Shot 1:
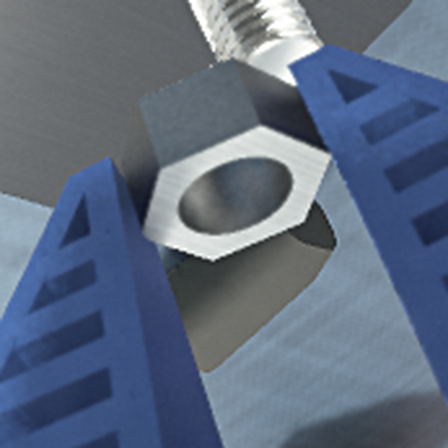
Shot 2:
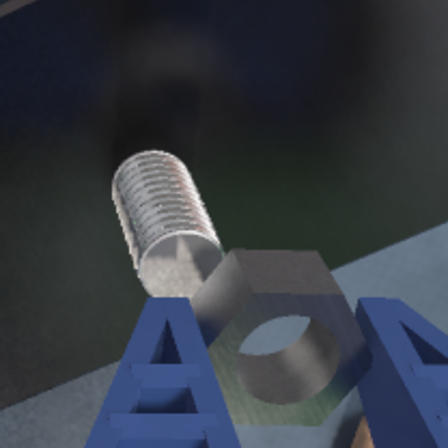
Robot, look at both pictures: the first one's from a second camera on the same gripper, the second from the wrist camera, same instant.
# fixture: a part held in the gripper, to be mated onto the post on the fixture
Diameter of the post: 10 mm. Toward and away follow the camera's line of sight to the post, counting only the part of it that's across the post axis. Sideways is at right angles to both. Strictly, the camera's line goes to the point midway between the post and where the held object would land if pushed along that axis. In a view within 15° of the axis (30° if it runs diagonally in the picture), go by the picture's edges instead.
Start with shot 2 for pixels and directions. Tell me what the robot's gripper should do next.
Shift the part 6.1 mm to the left and 6.0 mm nearer to the camera. Then slide it straight on.
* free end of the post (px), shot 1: (281, 75)
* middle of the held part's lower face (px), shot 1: (209, 126)
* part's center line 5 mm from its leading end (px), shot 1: (225, 167)
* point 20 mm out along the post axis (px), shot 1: (359, 237)
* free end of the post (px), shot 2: (183, 269)
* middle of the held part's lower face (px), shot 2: (262, 312)
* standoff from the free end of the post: 3.9 mm
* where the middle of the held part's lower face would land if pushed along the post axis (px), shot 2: (253, 292)
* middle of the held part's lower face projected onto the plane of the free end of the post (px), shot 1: (197, 97)
